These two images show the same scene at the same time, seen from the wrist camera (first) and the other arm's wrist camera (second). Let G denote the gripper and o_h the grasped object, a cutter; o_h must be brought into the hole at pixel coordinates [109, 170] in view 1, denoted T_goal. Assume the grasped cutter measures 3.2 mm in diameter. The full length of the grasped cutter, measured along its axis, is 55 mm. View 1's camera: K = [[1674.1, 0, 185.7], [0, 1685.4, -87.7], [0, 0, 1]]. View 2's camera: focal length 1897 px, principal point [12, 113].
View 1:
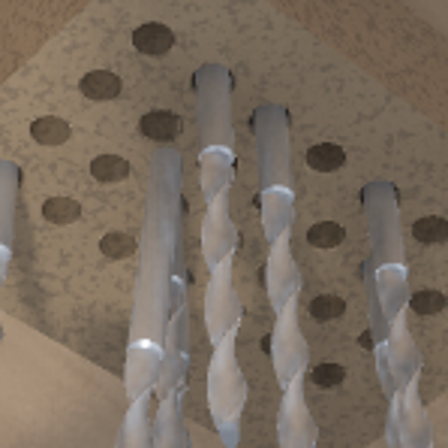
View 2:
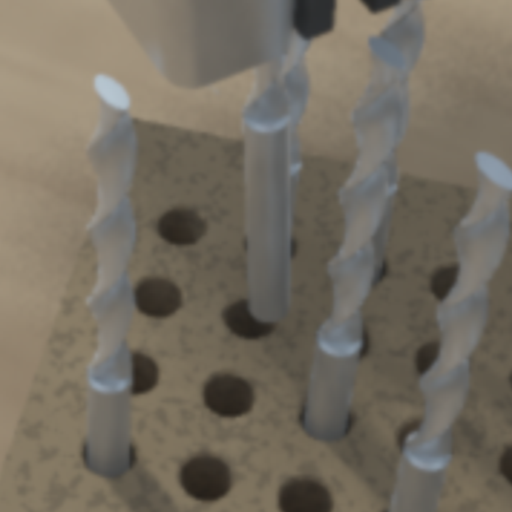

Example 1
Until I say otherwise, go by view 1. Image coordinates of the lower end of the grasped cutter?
[167, 157]

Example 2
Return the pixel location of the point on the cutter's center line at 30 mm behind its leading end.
[139, 406]

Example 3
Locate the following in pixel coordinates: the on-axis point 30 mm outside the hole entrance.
[102, 414]

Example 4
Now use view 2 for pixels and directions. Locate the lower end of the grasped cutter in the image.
[269, 307]

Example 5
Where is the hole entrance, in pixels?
[229, 394]

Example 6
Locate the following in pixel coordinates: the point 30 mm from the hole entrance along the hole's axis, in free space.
[252, 145]

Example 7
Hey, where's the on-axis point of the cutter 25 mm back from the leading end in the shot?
[266, 108]

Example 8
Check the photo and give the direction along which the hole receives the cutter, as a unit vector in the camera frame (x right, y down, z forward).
[0.03, 0.66, 0.75]

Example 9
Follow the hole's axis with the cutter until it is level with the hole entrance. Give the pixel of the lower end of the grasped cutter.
[266, 327]

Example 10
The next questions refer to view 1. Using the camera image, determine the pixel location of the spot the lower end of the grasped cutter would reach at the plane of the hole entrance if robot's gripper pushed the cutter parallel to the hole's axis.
[167, 138]

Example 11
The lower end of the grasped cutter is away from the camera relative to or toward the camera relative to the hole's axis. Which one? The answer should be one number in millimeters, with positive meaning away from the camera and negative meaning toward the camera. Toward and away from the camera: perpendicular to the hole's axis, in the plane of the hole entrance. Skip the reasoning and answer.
-4

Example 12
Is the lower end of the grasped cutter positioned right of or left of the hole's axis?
Right

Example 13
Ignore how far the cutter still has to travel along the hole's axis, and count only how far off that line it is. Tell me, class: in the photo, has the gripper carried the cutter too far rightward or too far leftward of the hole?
It has carried it too far rightward.

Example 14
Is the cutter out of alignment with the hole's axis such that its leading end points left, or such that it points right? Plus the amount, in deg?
Right, 4.9 degrees

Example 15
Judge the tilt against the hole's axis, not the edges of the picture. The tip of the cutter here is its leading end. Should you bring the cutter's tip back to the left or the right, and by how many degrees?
The left, 4.9°

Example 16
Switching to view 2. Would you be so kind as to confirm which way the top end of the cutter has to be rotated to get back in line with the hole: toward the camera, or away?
Away
